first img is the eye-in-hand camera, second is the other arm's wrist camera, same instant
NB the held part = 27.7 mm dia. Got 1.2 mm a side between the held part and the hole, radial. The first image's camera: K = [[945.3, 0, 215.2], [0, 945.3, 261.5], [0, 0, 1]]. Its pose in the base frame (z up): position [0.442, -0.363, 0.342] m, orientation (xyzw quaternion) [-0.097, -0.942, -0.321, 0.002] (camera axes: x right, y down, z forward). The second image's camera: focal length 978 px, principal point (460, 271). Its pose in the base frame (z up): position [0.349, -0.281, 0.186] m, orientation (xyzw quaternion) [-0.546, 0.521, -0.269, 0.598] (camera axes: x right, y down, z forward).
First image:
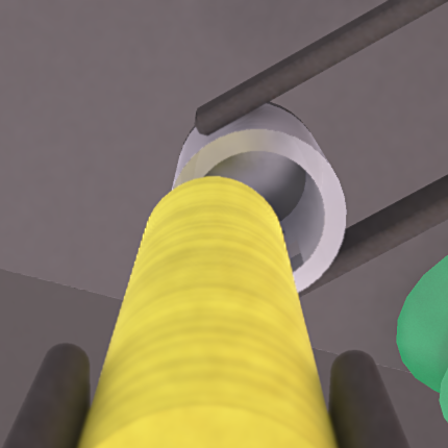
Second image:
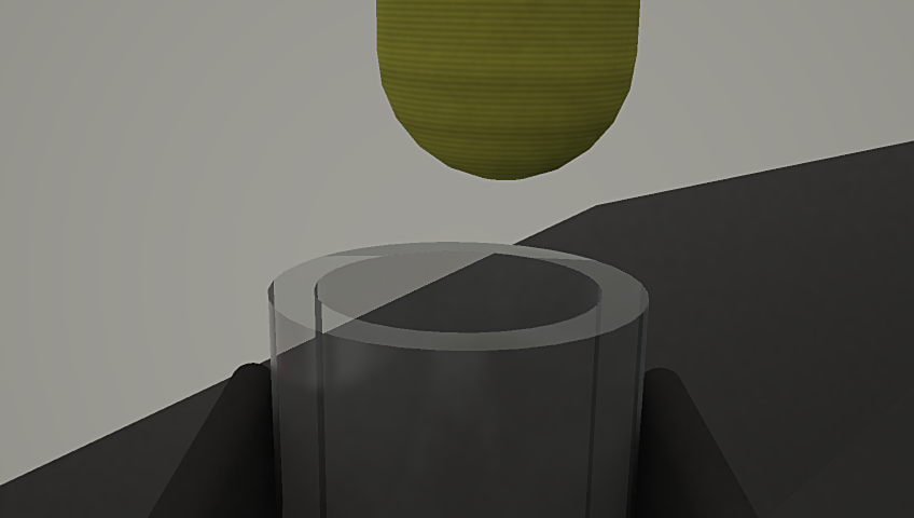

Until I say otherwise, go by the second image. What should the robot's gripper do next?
Move the held part 4.5 mm to the left and 8.4 mm nearer to the camera. Then slide it straight in.
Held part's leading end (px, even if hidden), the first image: (213, 229)
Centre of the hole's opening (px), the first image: (257, 218)
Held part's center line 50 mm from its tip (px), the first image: (211, 307)
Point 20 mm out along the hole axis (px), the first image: (260, 241)
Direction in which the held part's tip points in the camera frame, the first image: [0.00, -0.28, 0.96]
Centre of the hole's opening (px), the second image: (458, 286)
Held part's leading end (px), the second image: (502, 175)
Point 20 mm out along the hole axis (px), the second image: (461, 94)
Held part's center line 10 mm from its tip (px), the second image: (505, 84)
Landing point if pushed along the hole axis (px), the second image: (500, 266)
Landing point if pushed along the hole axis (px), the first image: (213, 217)
